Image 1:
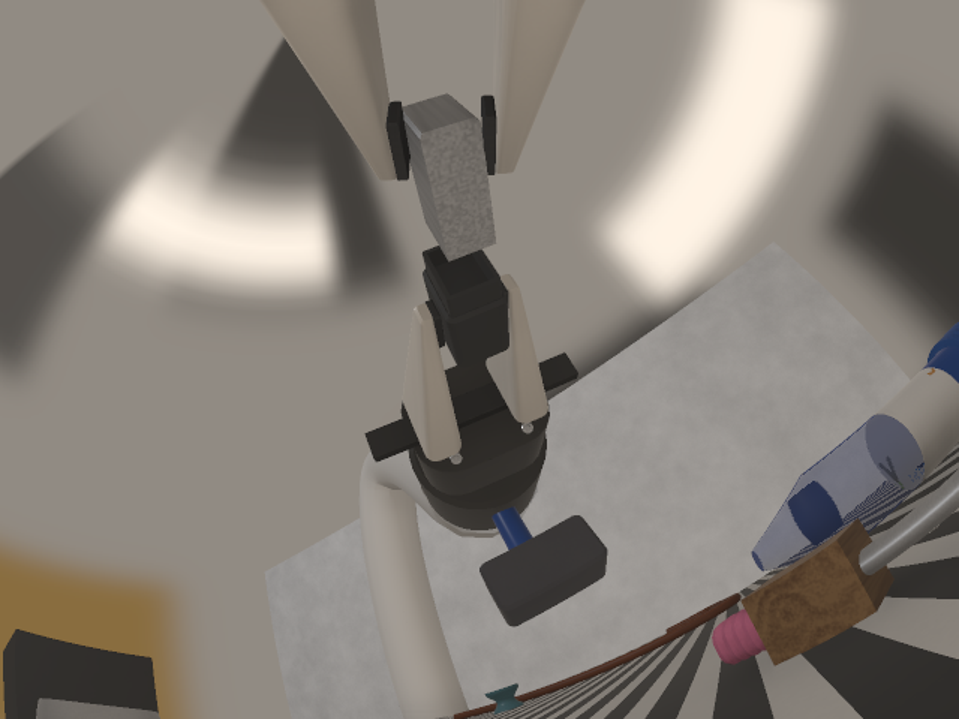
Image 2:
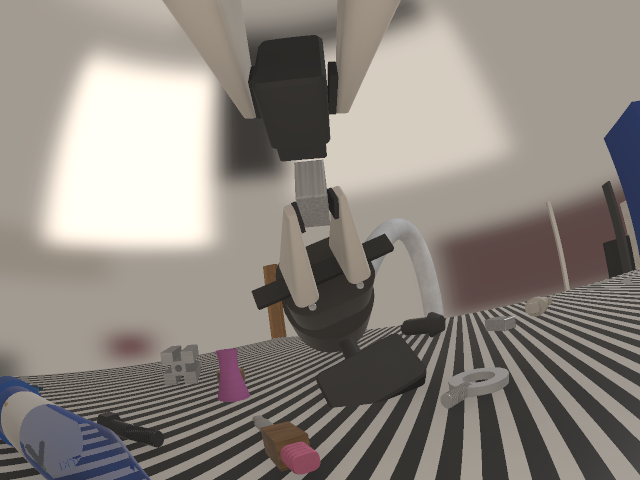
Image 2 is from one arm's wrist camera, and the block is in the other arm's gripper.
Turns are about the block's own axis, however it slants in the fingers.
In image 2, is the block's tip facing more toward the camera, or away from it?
toward
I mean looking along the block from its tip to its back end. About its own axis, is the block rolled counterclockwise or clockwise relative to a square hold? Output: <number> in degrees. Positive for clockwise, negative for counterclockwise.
21
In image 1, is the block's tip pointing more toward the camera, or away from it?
away
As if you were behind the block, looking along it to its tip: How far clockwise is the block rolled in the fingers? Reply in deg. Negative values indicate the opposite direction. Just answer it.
-21
